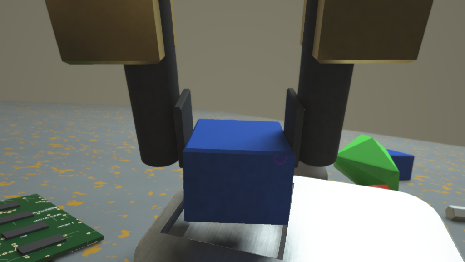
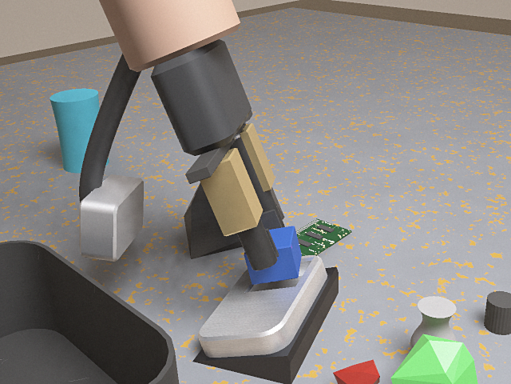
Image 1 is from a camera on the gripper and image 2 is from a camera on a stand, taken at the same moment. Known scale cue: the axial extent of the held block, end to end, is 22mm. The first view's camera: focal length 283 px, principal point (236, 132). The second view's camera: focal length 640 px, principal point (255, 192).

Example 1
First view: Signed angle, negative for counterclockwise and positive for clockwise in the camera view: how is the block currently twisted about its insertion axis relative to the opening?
-15°

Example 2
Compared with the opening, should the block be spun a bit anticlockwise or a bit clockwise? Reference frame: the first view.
clockwise

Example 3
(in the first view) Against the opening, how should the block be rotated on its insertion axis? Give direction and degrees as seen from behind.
Clockwise 15°

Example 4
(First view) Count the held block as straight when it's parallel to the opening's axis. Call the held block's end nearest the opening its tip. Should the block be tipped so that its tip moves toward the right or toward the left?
Its tip should move toward the right.

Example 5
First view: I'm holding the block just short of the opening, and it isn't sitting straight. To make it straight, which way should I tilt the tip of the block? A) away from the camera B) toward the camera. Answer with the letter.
A

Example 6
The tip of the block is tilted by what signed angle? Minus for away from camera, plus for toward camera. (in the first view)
+7°
